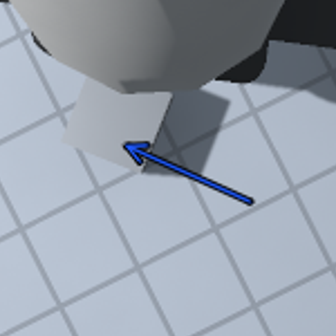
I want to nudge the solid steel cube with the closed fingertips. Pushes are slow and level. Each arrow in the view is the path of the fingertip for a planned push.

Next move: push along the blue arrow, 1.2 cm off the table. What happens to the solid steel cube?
It slides, and turns clockwise by about 25° (seen from above).
